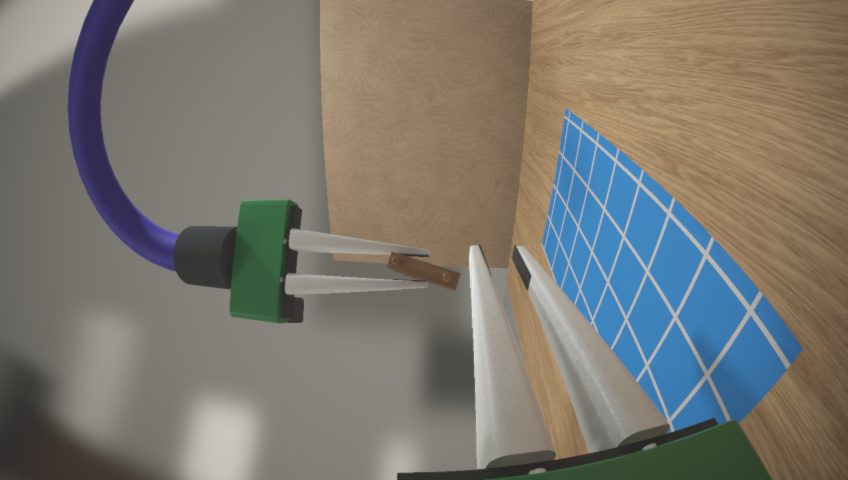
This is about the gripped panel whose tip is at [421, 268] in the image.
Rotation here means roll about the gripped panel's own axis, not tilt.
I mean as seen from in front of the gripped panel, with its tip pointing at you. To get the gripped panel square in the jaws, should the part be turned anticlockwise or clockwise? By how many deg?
anticlockwise, 15 deg
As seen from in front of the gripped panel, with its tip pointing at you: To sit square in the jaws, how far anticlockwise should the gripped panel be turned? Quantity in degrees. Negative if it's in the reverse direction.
15
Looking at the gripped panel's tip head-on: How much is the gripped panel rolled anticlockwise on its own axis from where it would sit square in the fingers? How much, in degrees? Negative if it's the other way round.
-15
